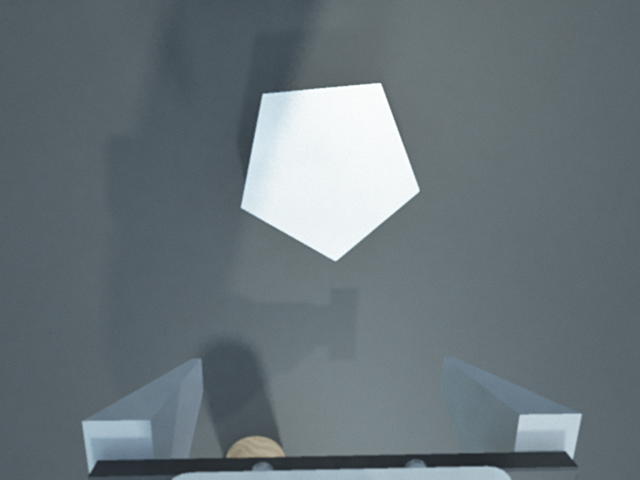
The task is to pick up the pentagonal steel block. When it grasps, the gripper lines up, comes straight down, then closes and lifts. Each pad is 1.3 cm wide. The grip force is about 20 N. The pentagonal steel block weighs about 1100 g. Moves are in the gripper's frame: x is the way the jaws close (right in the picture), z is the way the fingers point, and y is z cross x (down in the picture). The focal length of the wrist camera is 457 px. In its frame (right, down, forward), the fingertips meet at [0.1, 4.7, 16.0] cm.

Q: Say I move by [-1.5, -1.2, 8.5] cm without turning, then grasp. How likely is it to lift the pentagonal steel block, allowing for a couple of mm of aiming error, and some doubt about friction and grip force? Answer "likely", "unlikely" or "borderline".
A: unlikely

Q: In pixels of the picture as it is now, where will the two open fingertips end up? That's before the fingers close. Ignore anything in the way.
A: [204, 264] and [365, 264]

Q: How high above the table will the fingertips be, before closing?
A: 1.7 cm

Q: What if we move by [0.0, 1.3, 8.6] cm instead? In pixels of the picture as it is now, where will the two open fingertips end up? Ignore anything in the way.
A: [235, 307] and [391, 307]
